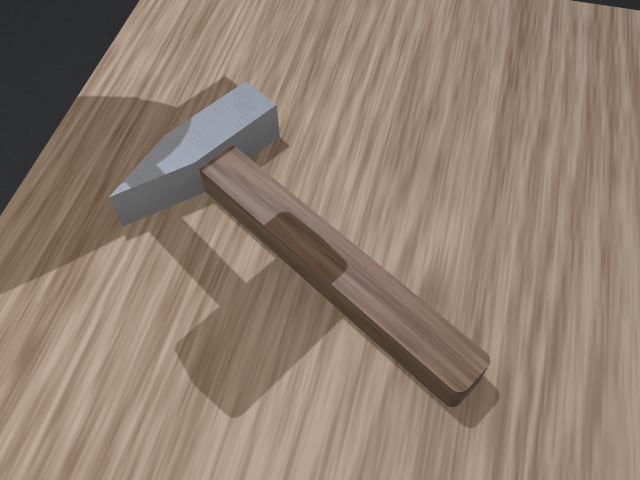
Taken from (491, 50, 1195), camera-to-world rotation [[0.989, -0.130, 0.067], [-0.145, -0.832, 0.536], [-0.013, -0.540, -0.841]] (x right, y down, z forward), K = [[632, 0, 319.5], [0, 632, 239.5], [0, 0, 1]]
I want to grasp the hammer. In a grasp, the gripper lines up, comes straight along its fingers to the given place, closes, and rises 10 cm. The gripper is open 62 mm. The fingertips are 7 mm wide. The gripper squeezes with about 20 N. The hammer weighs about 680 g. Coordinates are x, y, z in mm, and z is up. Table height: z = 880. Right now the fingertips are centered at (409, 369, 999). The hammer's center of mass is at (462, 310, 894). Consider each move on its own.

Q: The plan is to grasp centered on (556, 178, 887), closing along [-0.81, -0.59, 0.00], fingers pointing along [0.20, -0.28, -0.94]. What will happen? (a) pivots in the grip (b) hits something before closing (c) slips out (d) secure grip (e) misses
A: a

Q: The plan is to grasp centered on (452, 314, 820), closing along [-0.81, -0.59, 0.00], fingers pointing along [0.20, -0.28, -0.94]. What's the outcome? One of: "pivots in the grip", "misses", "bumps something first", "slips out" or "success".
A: bumps something first

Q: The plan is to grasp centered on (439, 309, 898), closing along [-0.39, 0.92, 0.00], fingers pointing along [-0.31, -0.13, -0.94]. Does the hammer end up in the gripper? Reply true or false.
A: true
